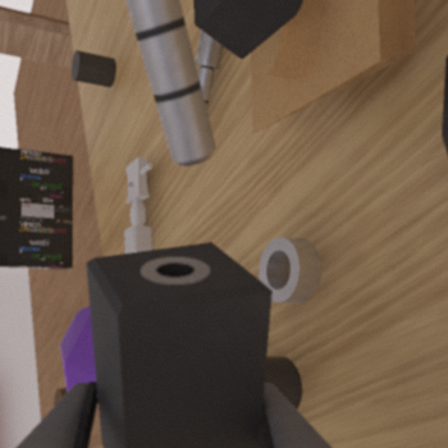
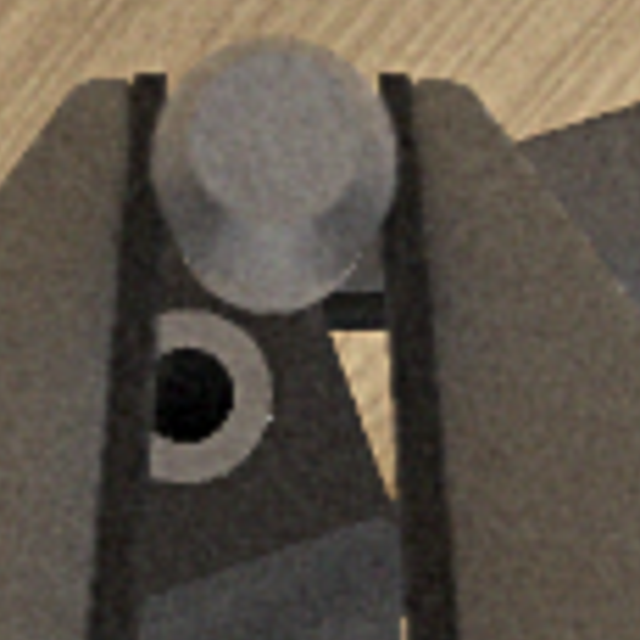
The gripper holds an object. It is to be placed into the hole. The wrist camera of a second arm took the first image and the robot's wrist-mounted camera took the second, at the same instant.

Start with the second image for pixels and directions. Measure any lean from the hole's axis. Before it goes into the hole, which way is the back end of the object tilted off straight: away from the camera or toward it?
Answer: The back end is tilted 16° toward the camera.
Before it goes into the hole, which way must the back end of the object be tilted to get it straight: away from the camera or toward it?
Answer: The back end must be tilted 16° away from the camera.
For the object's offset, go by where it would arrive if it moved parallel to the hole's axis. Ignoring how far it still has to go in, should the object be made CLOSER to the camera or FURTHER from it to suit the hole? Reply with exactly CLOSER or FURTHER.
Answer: CLOSER
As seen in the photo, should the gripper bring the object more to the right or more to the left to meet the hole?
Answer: It should bring it more to the left.
